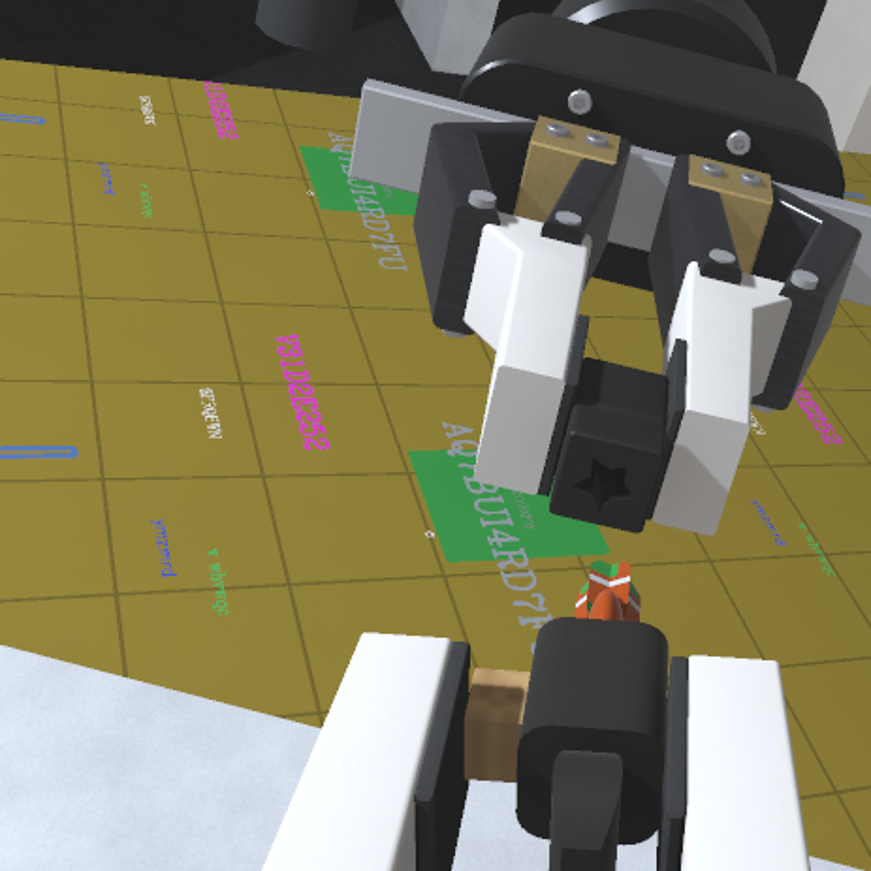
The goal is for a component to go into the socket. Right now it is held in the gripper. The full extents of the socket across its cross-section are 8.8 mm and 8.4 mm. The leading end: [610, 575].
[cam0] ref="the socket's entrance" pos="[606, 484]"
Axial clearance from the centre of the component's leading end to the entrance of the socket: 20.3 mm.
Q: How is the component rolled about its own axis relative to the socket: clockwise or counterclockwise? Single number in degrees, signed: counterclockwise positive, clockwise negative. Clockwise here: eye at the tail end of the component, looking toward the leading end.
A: 11
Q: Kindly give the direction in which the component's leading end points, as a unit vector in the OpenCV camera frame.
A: [0.03, -0.45, 0.89]
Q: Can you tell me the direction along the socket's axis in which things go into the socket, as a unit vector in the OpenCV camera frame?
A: [0.03, -0.45, 0.89]
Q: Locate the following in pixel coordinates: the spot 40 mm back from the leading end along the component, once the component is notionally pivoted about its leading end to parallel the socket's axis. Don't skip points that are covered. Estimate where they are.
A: [586, 814]
